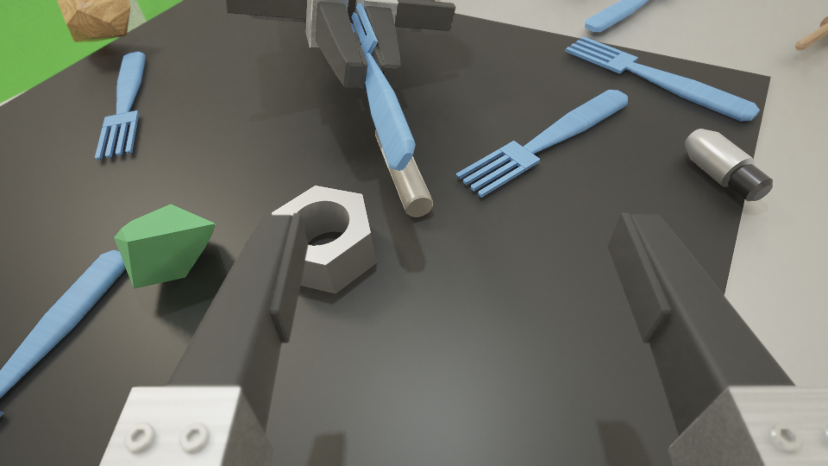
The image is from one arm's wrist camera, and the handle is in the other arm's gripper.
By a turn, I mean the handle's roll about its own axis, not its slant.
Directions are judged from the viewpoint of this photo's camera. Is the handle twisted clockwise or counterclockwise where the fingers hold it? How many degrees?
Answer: clockwise, 20.0°
